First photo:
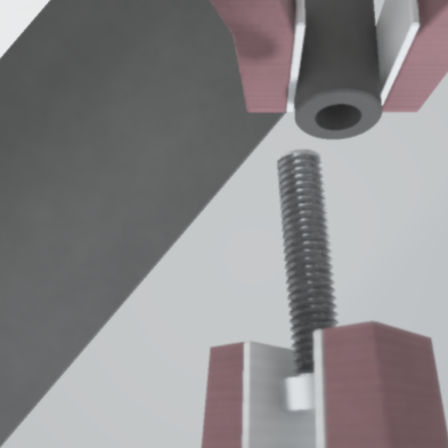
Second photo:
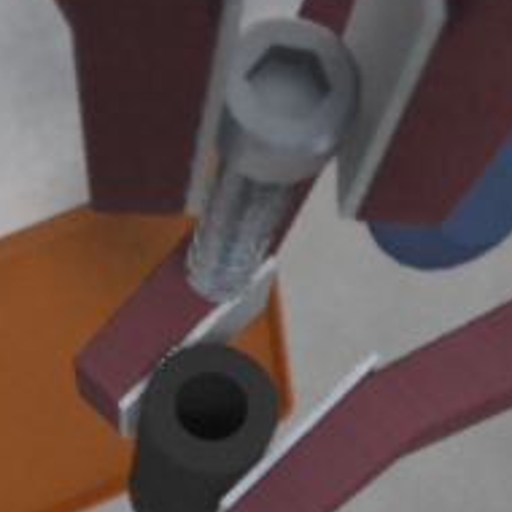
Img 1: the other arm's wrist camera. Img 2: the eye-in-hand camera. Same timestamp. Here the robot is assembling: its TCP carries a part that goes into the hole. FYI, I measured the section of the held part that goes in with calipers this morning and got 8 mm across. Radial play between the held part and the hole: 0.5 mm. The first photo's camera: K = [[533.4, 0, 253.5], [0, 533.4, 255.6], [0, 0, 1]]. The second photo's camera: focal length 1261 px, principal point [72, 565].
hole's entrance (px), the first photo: [338, 117]
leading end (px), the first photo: [299, 159]
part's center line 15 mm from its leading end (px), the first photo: [306, 242]
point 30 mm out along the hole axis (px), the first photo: [344, 264]
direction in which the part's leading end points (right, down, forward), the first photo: [-0.06, -0.96, 0.27]
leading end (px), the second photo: [219, 271]
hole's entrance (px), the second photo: [211, 406]
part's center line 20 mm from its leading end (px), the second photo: [247, 196]
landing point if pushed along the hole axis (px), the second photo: [206, 320]
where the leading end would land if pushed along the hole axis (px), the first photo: [297, 92]
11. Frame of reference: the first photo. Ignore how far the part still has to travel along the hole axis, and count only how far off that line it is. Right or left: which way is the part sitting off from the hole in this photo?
left
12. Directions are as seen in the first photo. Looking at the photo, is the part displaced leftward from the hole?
Yes
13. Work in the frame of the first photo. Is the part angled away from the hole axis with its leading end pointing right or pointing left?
left
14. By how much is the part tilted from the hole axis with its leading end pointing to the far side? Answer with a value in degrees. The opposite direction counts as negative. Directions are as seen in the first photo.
-4
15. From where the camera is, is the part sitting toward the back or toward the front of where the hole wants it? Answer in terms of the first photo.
front
